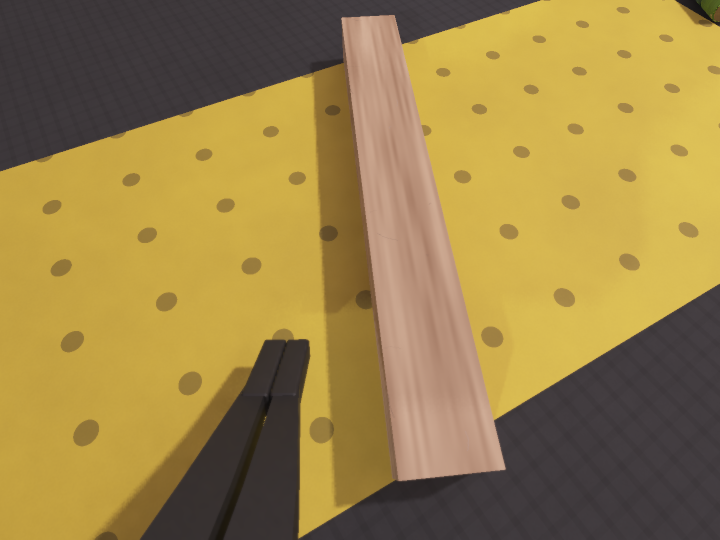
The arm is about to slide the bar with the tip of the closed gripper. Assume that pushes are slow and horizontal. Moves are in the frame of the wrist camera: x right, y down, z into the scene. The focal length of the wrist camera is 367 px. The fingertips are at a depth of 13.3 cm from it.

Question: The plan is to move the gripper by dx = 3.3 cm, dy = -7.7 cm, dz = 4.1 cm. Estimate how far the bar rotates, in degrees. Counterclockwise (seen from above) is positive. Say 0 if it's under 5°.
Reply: 0
